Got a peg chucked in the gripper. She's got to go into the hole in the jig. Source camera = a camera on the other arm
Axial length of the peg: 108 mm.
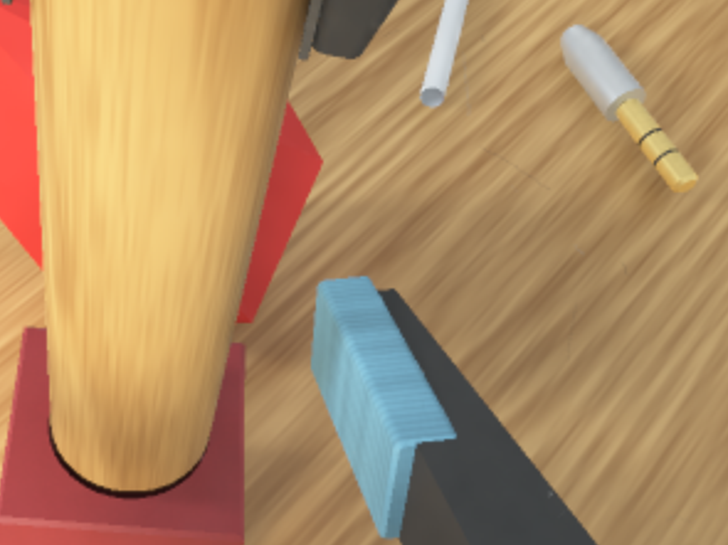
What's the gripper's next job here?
It's lined up and straight, so slide it straight in.
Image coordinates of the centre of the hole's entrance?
[129, 425]
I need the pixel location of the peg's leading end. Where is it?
[130, 425]
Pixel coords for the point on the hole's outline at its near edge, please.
[122, 498]
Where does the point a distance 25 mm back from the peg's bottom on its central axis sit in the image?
[138, 338]
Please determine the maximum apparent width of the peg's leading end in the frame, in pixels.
133
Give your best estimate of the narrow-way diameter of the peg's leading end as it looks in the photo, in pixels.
114
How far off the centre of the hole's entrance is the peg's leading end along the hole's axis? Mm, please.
0.2 mm
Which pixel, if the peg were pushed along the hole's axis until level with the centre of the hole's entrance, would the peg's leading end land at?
[130, 426]
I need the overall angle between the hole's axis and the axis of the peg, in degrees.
0
